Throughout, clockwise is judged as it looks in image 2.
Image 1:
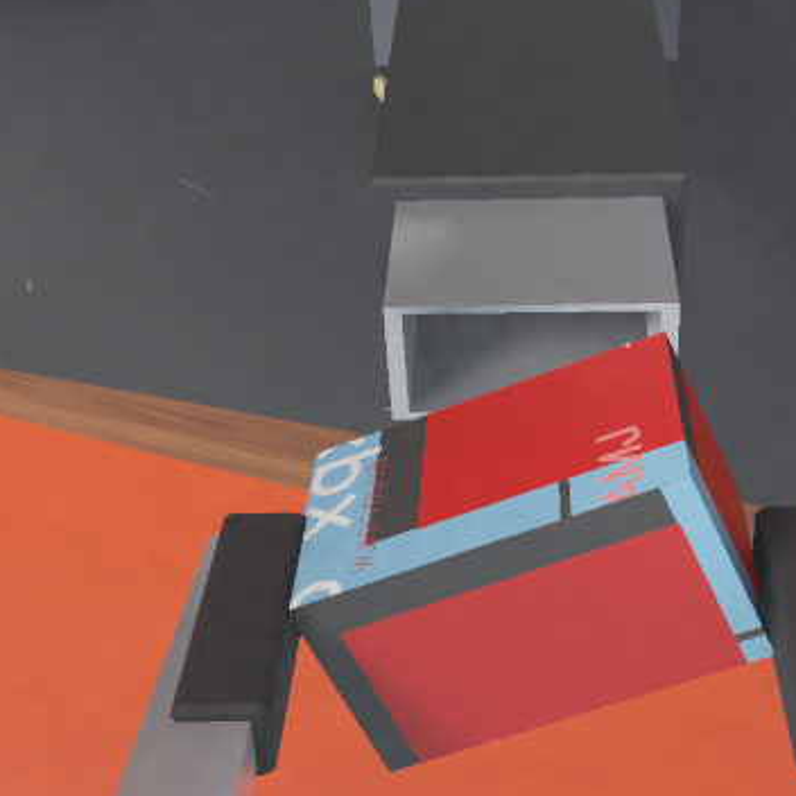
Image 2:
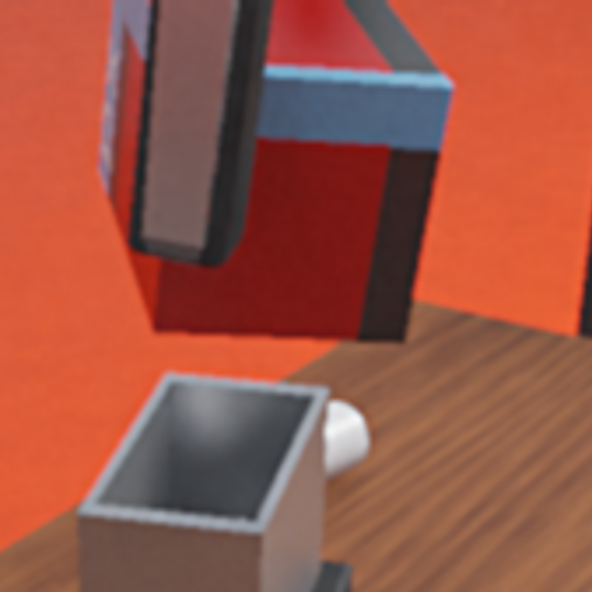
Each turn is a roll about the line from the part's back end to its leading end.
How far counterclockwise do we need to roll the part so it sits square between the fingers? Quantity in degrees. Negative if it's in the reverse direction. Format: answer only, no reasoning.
-22
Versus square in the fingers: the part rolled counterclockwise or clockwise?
counterclockwise
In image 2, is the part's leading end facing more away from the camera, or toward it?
away
